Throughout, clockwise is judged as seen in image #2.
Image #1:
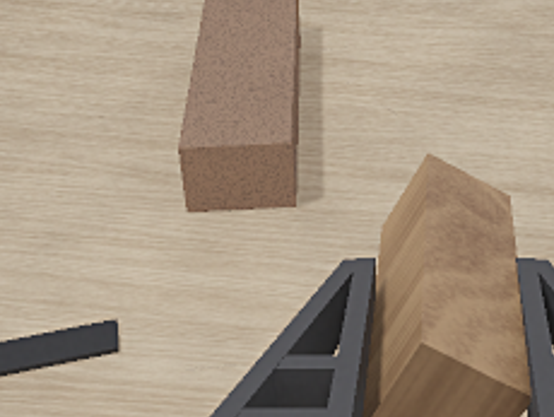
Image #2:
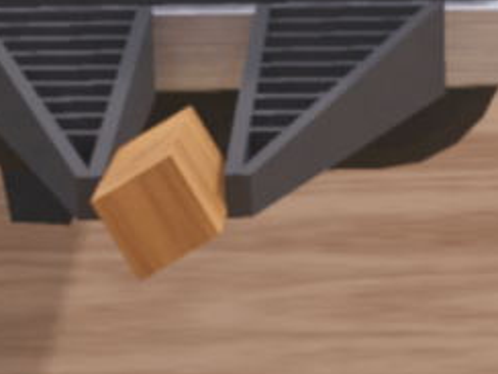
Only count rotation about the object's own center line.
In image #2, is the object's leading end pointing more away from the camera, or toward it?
toward

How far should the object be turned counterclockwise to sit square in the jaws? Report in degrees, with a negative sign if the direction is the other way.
-29.9
